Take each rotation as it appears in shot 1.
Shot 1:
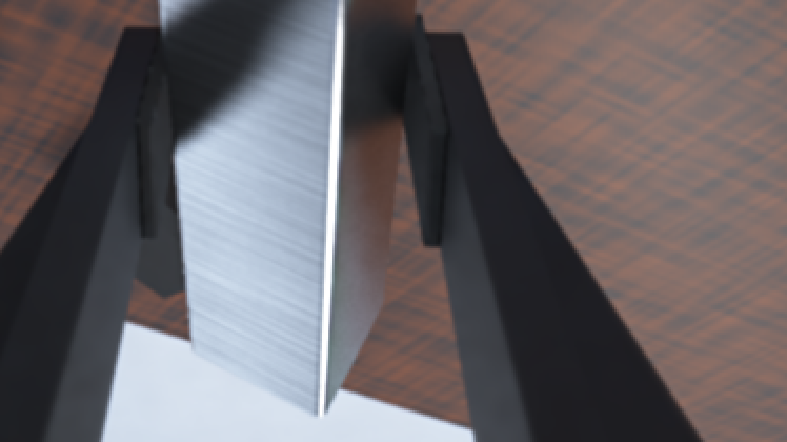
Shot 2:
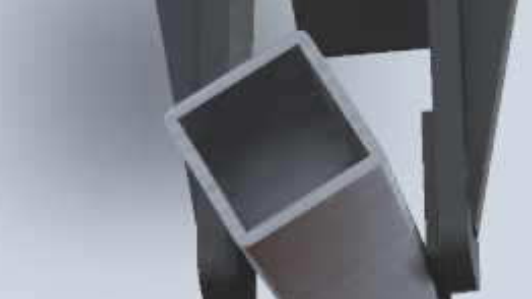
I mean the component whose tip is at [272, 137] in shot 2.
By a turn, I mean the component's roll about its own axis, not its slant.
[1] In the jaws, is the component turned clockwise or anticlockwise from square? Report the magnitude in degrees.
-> 26.7° clockwise
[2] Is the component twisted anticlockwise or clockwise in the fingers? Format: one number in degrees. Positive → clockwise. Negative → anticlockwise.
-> 26.7
